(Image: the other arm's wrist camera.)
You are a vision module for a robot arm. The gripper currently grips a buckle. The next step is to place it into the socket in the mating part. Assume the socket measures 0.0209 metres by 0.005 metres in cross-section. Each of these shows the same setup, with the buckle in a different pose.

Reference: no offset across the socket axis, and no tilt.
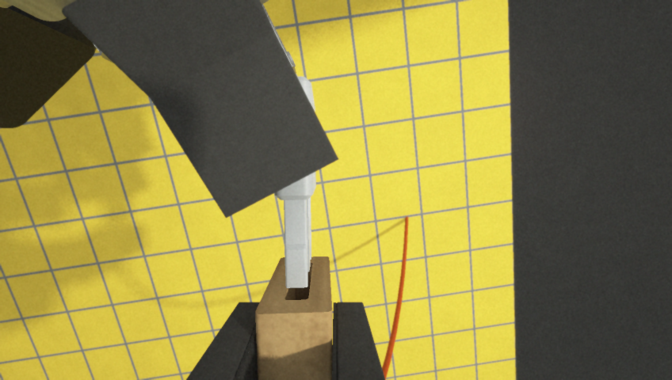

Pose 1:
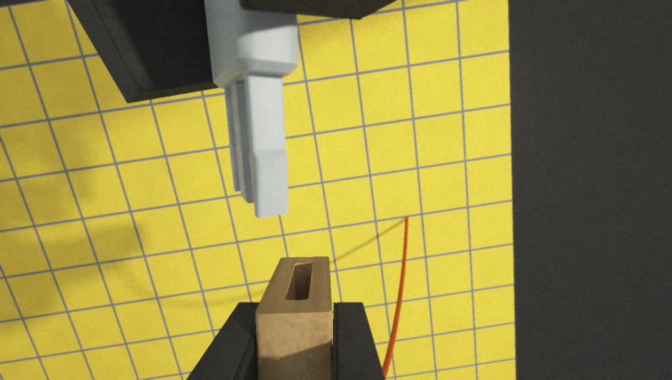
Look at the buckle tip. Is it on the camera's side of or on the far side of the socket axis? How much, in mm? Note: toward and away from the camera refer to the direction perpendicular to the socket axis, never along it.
15.9 mm to the camera's side

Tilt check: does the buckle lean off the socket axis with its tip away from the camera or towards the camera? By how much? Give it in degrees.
9.6° away
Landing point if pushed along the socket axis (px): (261, 319)

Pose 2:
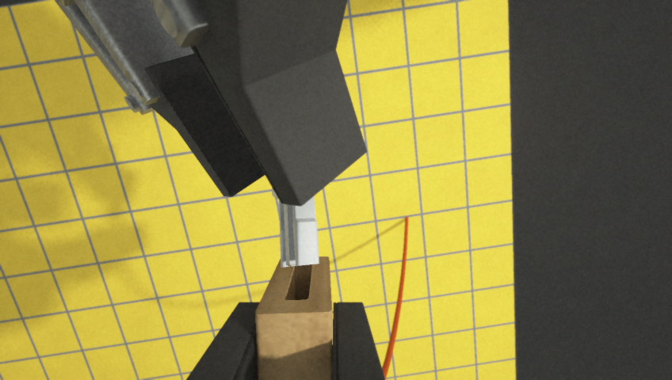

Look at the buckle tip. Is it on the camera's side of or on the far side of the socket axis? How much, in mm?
3.2 mm to the camera's side

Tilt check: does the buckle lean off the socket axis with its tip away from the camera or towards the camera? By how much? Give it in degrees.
21.3° towards

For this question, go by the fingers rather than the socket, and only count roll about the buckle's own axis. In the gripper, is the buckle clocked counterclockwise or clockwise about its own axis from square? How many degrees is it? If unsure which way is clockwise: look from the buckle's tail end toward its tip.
20.7° clockwise
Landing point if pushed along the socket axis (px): (298, 284)

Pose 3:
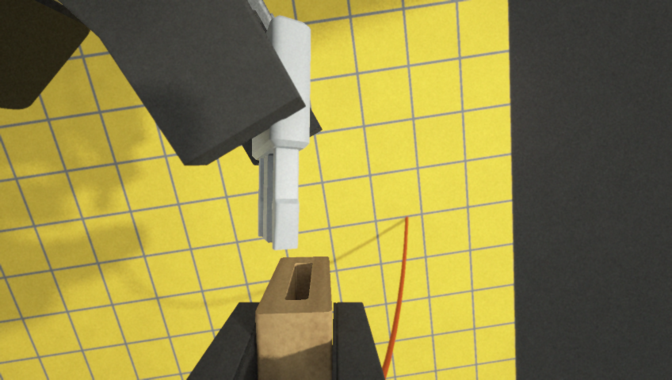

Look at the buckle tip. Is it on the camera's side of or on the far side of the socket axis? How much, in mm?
5.3 mm to the camera's side

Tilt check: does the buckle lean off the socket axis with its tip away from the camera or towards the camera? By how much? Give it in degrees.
6.1° towards

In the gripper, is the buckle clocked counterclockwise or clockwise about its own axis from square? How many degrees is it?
28.2° counterclockwise
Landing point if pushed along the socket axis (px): (276, 290)

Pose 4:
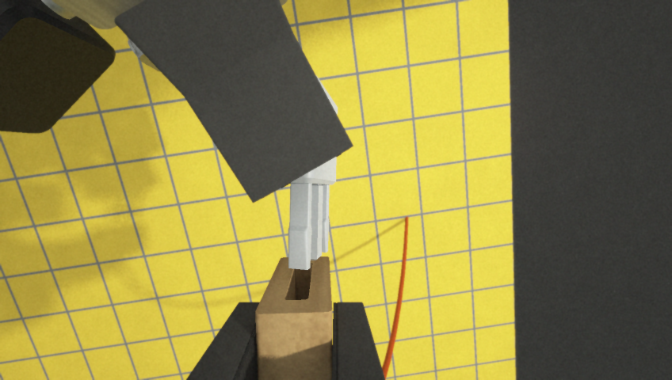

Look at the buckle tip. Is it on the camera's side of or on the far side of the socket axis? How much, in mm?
1.9 mm to the far side

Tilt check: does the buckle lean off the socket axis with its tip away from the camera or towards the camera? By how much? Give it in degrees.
5.0° towards

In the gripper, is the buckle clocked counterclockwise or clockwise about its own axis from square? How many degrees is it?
15.0° clockwise
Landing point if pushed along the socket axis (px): (310, 274)
